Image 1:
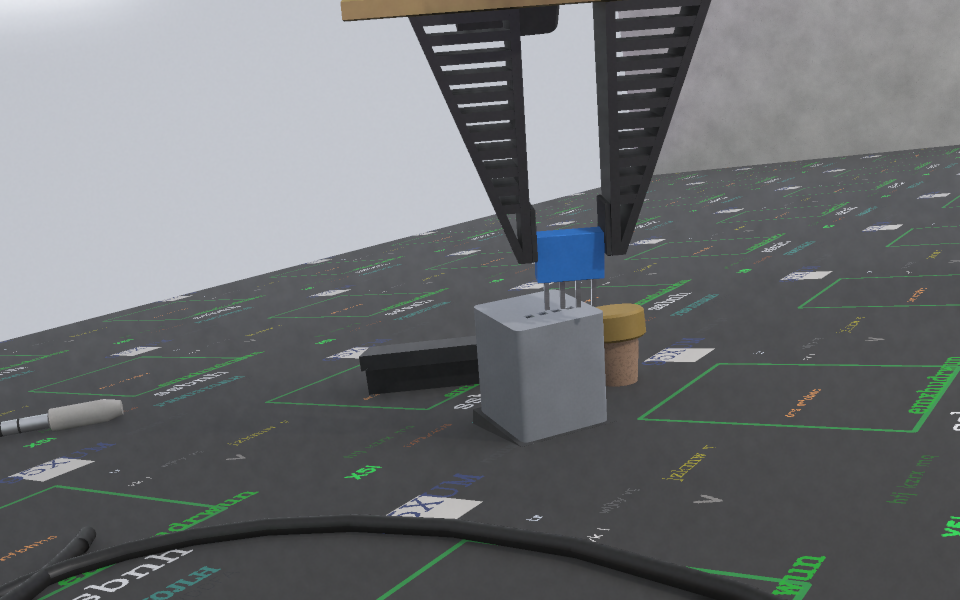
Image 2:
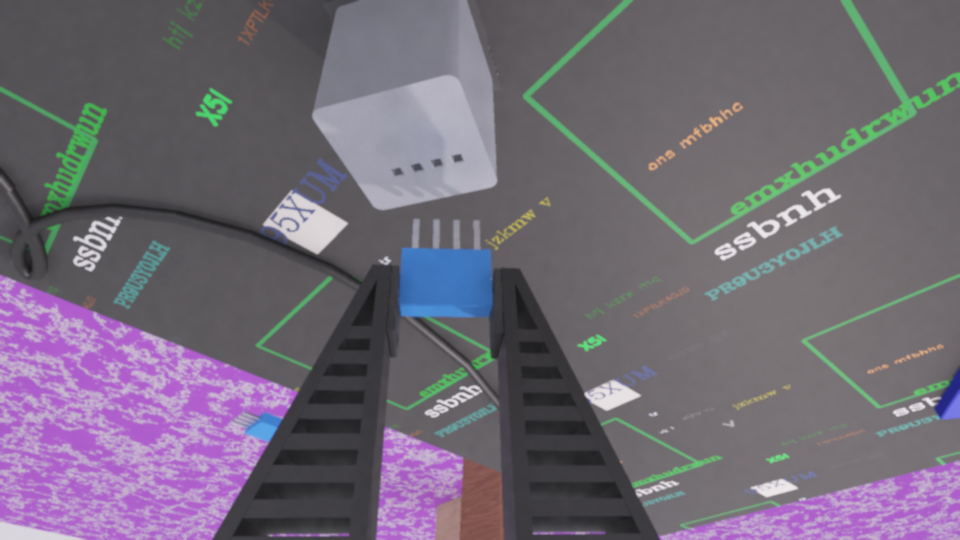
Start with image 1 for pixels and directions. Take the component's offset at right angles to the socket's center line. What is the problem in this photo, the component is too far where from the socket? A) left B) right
B
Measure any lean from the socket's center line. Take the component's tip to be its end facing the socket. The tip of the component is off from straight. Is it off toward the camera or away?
away
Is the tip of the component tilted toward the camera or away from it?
away
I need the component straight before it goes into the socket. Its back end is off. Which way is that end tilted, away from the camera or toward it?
Toward the camera.
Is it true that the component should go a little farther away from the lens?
Yes
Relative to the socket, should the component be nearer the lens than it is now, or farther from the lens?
Farther
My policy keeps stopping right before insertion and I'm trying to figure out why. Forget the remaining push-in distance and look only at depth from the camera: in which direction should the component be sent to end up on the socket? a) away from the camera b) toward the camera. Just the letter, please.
a
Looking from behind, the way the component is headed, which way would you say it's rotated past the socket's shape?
Clockwise.
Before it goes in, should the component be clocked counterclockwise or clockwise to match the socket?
counterclockwise
